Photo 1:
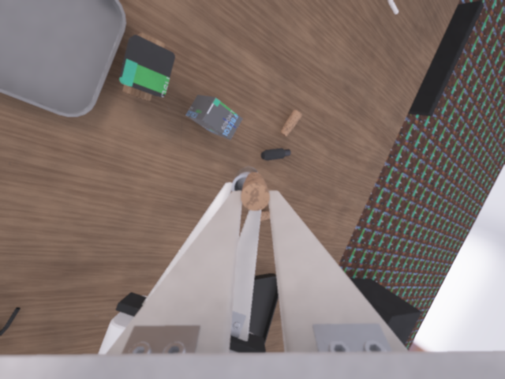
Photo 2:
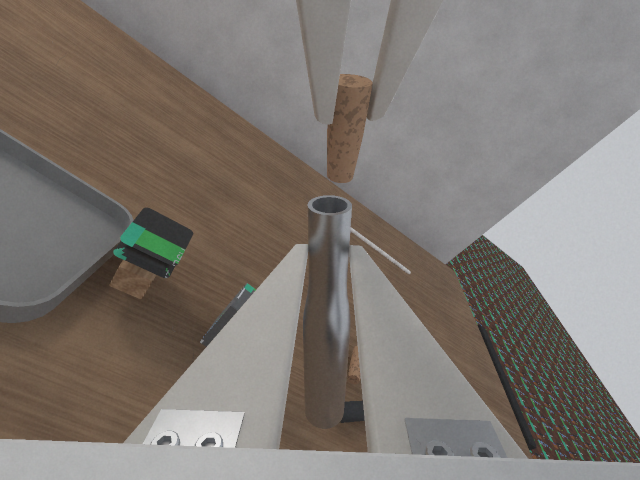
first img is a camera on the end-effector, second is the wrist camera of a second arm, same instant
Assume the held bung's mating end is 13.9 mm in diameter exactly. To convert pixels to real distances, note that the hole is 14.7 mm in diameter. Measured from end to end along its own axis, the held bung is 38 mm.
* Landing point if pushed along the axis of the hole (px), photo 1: (254, 179)
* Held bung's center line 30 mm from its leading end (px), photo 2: (348, 103)

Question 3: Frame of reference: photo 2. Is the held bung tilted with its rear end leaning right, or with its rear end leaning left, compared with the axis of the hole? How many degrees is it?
Right, 3.8°

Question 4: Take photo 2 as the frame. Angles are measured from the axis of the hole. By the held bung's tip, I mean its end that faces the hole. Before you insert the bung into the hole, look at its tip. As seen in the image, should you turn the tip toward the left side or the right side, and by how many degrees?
The right side, 3.8 degrees
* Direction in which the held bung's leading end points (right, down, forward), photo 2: [-0.07, 0.75, 0.65]
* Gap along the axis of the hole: 10 mm

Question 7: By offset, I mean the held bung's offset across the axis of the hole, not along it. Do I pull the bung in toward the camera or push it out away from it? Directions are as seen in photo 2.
Pull it in toward the camera, 8 mm.

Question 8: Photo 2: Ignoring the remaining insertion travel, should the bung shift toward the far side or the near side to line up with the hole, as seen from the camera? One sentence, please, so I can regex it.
It should shift toward the near side.
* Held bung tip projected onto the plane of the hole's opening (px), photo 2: (339, 197)

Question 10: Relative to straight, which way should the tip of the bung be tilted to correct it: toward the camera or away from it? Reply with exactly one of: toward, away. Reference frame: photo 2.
toward
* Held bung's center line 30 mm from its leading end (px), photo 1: (255, 193)
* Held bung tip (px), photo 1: (254, 180)
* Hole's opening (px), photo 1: (245, 187)
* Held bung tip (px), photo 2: (340, 176)
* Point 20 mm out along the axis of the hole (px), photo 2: (331, 157)
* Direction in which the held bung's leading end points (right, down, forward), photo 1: [-0.01, -0.26, 0.97]

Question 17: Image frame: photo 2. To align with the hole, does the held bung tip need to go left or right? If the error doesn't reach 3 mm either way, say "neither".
Left
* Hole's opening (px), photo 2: (329, 204)

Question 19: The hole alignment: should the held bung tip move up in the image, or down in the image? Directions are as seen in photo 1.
Down

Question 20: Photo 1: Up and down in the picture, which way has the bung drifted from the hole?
Up

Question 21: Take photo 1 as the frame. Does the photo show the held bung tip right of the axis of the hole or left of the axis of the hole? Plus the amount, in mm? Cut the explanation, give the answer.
Right, 6 mm

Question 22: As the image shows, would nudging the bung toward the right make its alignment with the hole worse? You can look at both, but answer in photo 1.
Yes
